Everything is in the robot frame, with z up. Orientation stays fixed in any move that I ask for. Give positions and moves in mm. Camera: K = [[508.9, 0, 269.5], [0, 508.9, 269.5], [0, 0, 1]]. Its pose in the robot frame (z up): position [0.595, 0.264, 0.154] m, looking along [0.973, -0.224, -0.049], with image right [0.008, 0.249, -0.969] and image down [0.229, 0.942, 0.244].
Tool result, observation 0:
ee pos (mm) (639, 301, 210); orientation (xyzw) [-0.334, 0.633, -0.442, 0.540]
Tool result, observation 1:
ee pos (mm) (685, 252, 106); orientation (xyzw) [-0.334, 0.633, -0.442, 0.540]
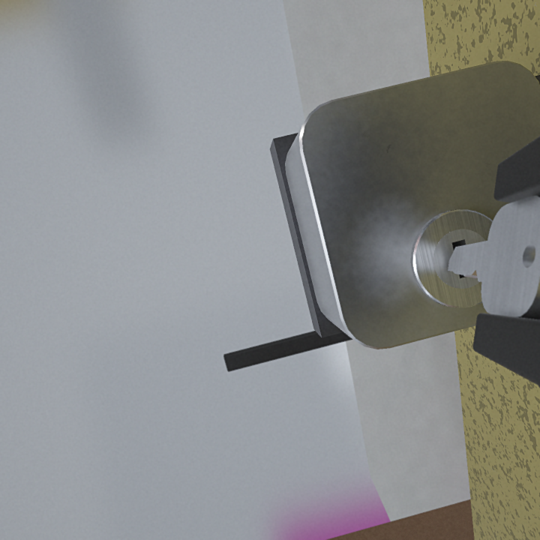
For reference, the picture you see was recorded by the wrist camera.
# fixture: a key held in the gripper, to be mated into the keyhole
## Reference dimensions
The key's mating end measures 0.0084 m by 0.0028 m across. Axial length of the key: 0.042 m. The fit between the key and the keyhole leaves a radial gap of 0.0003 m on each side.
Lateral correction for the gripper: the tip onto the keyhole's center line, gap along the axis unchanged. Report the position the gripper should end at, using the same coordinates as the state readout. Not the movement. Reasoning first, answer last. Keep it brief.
Now at (685, 252, 106)
Move by (0, -1, -3)
x: 685 + 0 = 685
y: 252 - 1 = 251
z: 106 - 3 = 103
Answer: (685, 251, 103)
